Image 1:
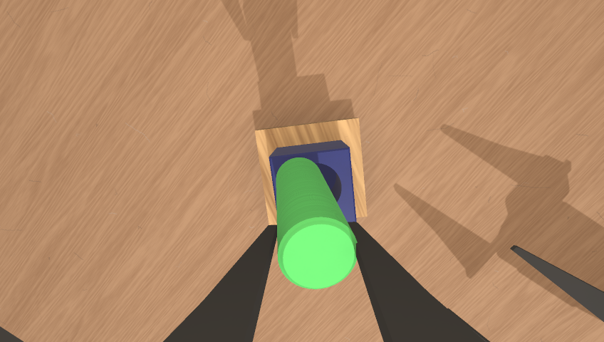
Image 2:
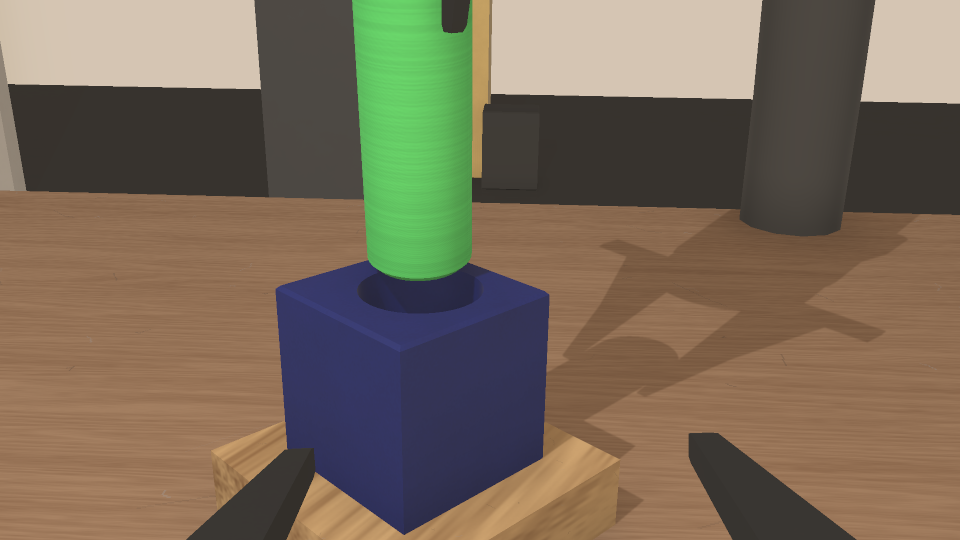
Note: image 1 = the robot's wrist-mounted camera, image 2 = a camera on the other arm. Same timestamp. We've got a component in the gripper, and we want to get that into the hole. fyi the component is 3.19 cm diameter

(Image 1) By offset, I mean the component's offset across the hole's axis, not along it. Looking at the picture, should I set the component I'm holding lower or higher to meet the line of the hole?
lower

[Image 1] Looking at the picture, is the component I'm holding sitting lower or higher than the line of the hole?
higher

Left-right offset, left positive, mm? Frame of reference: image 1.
12.2 mm

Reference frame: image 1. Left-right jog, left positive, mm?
-12.2 mm

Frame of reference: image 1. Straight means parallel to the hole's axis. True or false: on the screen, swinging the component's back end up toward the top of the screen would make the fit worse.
False

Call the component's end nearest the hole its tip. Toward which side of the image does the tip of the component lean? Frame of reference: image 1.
Left

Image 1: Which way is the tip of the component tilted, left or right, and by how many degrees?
Left, 6 degrees

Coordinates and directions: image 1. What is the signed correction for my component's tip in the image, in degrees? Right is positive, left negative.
6°
